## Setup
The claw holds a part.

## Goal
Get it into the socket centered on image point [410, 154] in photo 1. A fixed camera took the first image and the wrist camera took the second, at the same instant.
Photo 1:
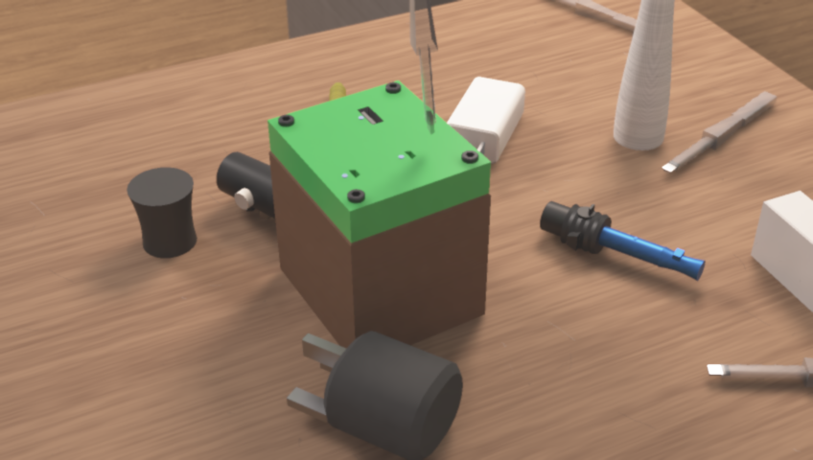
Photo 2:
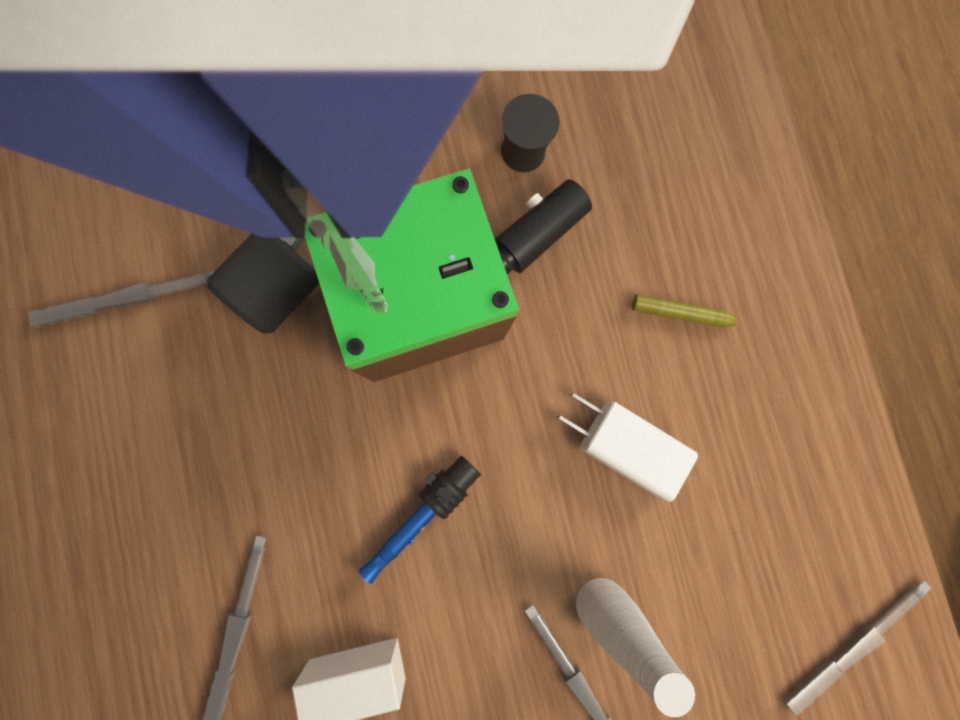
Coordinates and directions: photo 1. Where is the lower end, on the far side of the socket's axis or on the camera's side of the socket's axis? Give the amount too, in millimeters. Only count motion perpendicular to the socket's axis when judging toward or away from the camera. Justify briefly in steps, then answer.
Photo 1: lower end at (431, 131), socket at (410, 154)
Photo 2: lower end at (381, 310), socket at (377, 292)
Let g be the gap along the axis, d the offset away from photo 1's camera, and s the offset to the right in photo 1
s ≈ 7.4 mm
In photo 1 it looks 8.4 mm out along the axis: 0.83 g + 0.56 d - 0.01 s = 8.4
In photo 2 it looks -6.2 mm out along the axis: 0.26 g - 0.66 d - 0.7 s = -6.2
Solving: g = 7.2 mm, d = 4.4 mm
=> Far side, 4.4 mm

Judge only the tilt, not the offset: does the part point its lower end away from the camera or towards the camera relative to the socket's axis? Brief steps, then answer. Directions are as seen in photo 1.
If it were straight, the part would be seen about 57° from end-on
It's seen about 53° from end-on
Its top leans 57 - 53 = 4° towards the camera, so its lower end points away from the camera
=> Away

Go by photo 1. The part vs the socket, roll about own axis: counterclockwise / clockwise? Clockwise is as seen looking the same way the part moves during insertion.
Clockwise
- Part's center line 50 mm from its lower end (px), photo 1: (421, 11)
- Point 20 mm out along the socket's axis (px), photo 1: (410, 107)
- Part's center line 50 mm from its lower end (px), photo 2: (350, 258)
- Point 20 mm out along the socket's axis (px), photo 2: (369, 279)
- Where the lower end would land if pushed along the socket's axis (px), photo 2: (384, 314)
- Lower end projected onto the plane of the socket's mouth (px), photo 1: (431, 147)
